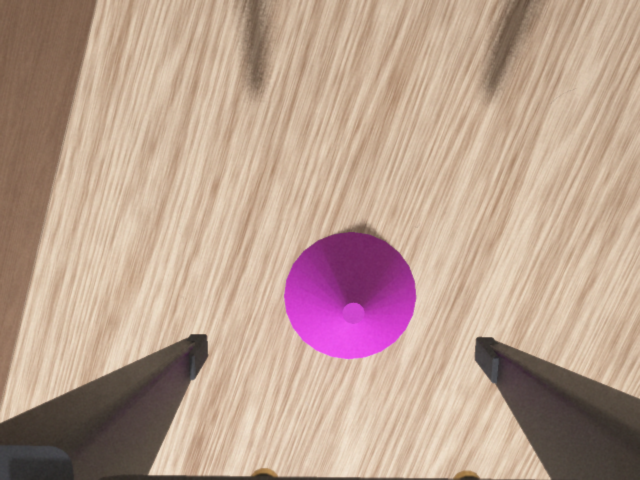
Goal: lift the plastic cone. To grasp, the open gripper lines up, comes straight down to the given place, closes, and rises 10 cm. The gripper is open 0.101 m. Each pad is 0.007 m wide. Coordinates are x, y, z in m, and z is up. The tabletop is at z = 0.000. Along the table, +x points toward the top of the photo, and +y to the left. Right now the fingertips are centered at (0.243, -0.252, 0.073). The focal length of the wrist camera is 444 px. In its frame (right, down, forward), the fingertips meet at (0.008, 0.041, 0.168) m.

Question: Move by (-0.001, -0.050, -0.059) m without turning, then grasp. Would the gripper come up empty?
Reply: Yes.

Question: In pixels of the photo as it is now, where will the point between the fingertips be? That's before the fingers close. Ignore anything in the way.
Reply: (435, 302)

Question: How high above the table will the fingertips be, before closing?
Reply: 0.014 m

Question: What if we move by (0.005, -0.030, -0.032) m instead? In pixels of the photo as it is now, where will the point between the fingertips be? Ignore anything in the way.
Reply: (406, 307)
